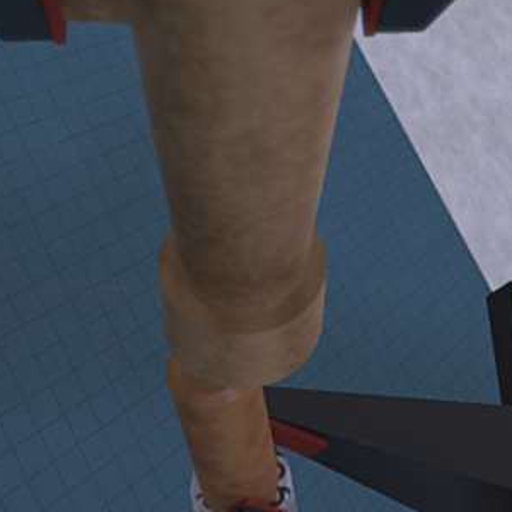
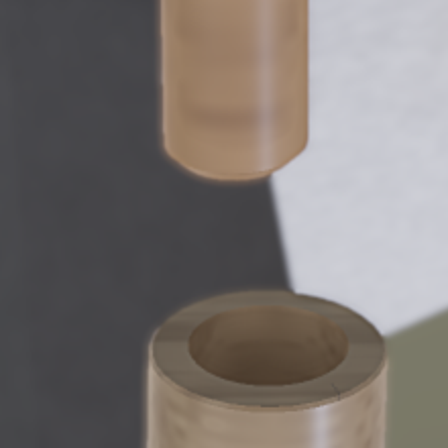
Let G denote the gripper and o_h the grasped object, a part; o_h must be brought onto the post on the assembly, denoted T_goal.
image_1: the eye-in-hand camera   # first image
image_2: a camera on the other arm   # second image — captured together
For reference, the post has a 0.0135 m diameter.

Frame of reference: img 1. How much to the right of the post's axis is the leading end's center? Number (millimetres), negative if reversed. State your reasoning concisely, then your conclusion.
Leading end at (242, 316), post at (209, 360)
Gap along the axis ≈ 15.3 mm
Pushed straight on, it lands at (254, 376)
Its miss has a component of 40.6 px to the right
Scale that way ≈ 6.9 px/mm
Offset = 40.6 / 6.9 = 5.9 mm
So: 5.9
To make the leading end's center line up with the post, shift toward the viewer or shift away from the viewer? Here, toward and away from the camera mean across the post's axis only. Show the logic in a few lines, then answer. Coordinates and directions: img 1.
Img 1: leading end at (242, 316), post at (209, 360)
Img 2: leading end at (268, 343), post at (236, 153)
Let g be the gap along the axis, d the offset away from img 1's camera, and s the offset to the right in img 1
s ≈ 5.9 mm
In img 1 it looks 4.2 mm out along the axis: 0.53 g + 0.85 d - 0.03 s = 4.2
In img 2 it looks 16.8 mm out along the axis: 0.9 g - 0.11 d + 0.43 s = 16.8
Solving: g = 15.3 mm, d = -4.4 mm
So: away
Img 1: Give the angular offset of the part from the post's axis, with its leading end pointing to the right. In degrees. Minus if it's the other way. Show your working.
Leading end at (242, 316)
50 mm back along its center line: (242, 36)
If it were straight, that would be at (187, 46)
The difference has a component of 56.1 px to the right
At about 9.54 px/mm, that's 56.1 / 9.54 = 5.9 mm
Its tail end leans asin(5.9 / 50) = 7° that way, so its leading end points to the left
So: -7
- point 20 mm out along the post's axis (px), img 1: (189, 280)
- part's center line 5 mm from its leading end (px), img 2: (267, 395)
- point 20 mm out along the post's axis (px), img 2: (238, 344)
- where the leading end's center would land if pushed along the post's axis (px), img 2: (268, 187)
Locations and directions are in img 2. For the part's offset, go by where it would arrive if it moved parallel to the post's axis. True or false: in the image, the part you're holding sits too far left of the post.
False
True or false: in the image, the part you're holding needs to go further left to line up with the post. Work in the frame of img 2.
True
